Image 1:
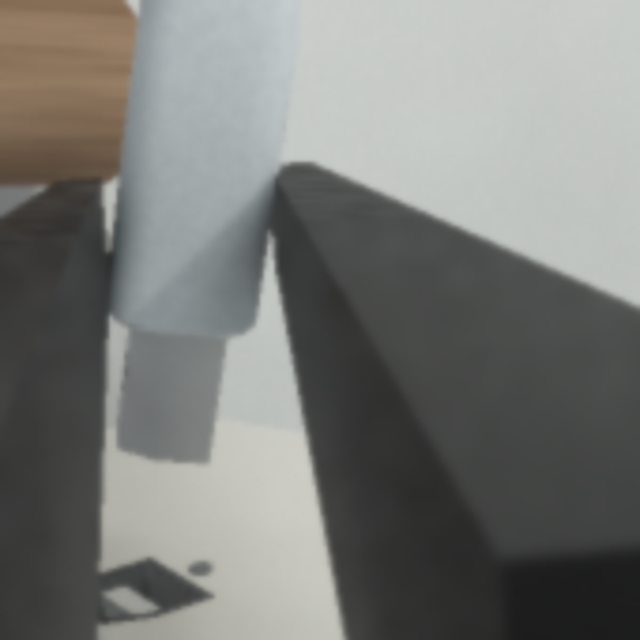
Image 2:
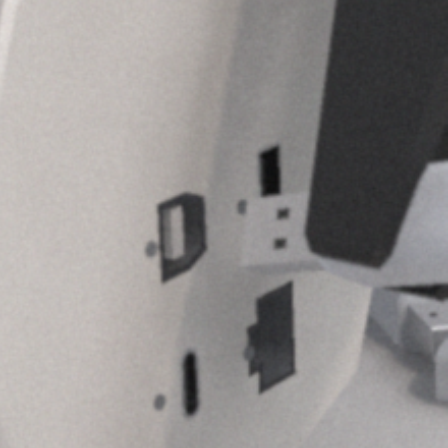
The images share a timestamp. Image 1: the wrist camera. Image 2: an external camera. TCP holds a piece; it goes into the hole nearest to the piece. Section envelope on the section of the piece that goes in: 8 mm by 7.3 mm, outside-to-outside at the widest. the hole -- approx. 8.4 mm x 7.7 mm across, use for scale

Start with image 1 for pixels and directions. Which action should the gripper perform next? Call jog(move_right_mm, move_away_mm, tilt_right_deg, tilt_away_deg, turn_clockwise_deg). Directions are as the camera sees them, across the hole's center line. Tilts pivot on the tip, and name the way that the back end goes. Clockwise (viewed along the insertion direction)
jog(-3.3, 0.5, -10, 11, -31)
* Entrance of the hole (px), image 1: (132, 593)
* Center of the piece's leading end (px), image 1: (162, 436)
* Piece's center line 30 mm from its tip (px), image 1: (209, 88)
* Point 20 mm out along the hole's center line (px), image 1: (115, 358)
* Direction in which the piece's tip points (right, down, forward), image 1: [-0.15, 0.91, 0.38]
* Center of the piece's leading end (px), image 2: (263, 240)
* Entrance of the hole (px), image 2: (182, 233)
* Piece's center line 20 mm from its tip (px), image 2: (409, 226)
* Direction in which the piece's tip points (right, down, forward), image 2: [-0.58, 0.10, 0.81]
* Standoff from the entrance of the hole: 13.4 mm
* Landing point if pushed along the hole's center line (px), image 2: (169, 223)
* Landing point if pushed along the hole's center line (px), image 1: (172, 592)
